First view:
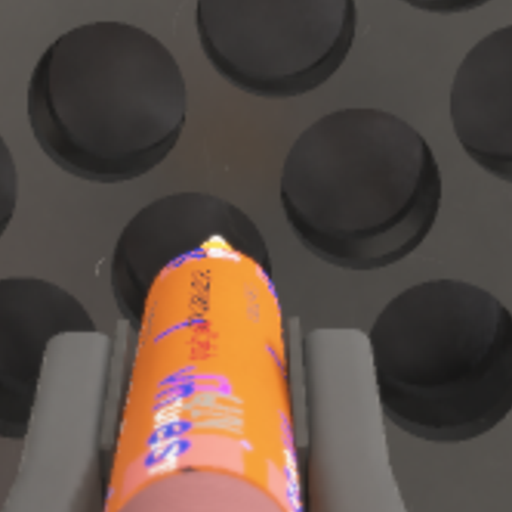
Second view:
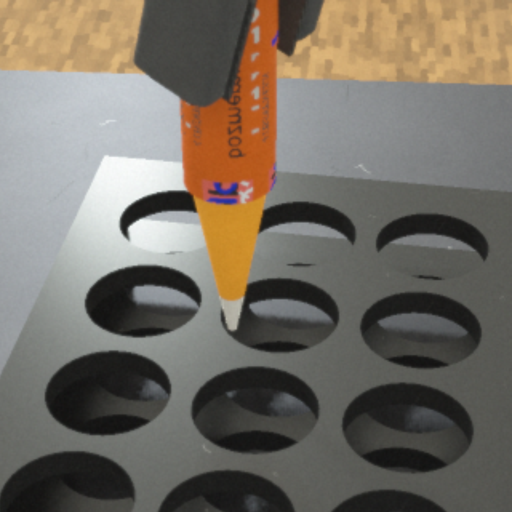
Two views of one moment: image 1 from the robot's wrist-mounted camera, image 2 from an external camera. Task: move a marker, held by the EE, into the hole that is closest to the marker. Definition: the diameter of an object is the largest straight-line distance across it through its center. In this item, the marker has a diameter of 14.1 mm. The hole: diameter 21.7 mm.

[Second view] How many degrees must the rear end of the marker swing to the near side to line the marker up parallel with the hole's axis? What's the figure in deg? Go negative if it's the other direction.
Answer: 0

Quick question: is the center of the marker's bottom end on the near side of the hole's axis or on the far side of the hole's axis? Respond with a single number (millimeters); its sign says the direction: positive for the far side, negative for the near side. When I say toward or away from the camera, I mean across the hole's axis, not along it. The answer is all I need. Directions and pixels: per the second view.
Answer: 7.3

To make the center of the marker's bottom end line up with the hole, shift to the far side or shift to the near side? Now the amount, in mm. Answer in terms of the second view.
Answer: near side, 7.3 mm

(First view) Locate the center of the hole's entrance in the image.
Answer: x=190, y=273

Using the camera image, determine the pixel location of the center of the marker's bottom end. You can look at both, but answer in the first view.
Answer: x=215, y=241

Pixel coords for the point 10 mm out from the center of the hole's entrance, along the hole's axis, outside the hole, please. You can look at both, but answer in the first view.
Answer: x=187, y=295

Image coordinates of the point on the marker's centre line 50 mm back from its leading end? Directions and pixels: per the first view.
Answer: x=209, y=387

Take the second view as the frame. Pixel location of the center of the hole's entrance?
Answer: x=255, y=408

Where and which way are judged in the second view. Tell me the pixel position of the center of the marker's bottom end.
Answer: x=232, y=327

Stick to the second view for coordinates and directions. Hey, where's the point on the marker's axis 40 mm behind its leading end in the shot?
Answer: x=228, y=116

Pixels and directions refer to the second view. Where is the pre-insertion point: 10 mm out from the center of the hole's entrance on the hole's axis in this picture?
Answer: x=254, y=363

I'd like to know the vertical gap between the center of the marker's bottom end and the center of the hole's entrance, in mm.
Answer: 11.7 mm

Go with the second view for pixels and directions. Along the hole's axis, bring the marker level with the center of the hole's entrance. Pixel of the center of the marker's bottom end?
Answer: x=233, y=380

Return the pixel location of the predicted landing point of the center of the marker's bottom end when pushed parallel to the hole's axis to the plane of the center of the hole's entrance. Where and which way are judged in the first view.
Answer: x=217, y=218

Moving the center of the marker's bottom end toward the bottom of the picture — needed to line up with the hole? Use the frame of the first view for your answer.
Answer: yes

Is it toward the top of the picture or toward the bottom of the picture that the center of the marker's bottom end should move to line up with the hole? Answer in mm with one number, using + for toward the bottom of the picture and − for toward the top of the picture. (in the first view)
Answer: 7.3

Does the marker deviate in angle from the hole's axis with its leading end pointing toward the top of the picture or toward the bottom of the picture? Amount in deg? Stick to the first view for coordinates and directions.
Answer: 0°
